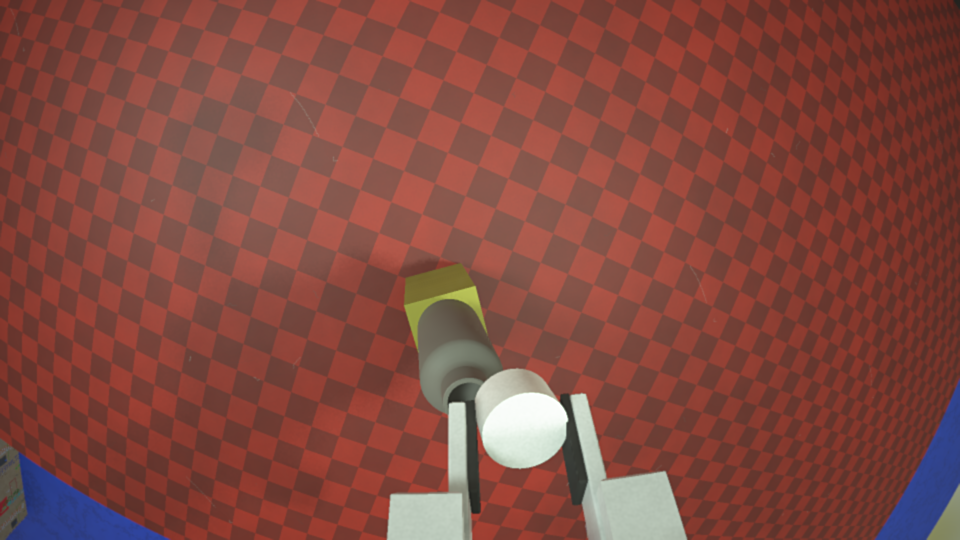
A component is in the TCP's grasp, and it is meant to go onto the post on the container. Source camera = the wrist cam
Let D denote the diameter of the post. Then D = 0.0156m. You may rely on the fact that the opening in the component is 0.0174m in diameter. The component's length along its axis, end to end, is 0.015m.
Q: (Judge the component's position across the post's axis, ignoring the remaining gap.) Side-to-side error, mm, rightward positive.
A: 11 mm
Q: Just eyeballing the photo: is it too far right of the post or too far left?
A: It's too far right.
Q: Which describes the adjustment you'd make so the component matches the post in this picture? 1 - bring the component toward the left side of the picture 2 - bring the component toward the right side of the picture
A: 1
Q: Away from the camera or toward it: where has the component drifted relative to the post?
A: Toward it
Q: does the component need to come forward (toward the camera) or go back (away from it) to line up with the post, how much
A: back, 6 mm
